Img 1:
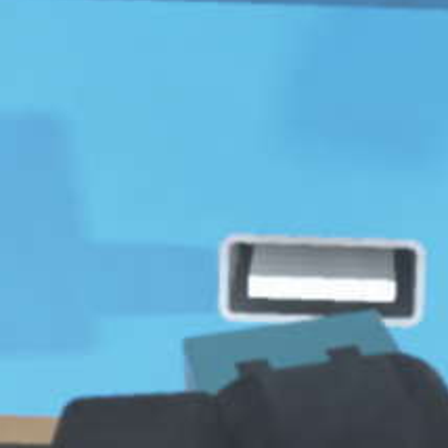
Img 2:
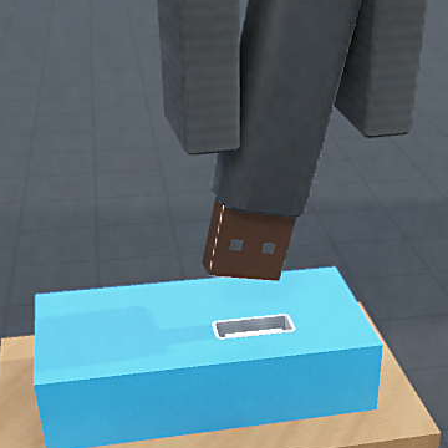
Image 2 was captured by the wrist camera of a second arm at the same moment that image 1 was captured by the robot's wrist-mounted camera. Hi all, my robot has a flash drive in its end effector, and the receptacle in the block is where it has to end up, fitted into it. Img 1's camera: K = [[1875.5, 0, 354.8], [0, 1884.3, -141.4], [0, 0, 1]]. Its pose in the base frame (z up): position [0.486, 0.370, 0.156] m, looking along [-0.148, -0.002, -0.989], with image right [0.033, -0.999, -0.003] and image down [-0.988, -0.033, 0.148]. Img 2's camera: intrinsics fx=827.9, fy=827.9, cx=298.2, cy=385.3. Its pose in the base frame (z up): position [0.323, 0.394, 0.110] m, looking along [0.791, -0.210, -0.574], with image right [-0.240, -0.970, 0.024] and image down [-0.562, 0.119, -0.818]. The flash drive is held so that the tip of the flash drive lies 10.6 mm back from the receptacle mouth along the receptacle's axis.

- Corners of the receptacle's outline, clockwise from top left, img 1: (228, 241), (417, 247), (414, 319), (226, 312)
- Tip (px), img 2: (240, 273)
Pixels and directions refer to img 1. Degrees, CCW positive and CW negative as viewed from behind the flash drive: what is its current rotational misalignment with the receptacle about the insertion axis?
5°
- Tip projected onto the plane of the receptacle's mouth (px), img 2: (241, 330)
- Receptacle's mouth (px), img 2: (253, 326)
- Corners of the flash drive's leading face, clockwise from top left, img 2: (201, 263), (271, 269), (280, 282), (208, 276)
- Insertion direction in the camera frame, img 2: [-0.02, 0.82, 0.57]
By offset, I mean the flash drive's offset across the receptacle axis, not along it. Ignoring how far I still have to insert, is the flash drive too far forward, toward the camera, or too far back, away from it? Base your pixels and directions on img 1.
It's too far back.
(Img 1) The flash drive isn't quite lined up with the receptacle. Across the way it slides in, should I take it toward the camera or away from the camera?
toward
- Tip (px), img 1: (282, 357)
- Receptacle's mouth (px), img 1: (321, 280)
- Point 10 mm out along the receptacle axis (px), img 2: (253, 272)
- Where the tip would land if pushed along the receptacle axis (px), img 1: (289, 290)
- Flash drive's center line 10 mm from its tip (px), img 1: (316, 431)
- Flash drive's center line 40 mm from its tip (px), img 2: (303, 6)
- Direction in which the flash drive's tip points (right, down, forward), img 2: [-0.25, 0.82, 0.51]
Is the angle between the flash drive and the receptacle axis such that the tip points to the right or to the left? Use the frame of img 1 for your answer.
Left
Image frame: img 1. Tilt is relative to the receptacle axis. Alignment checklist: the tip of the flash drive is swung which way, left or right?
left
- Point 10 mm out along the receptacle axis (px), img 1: (318, 341)
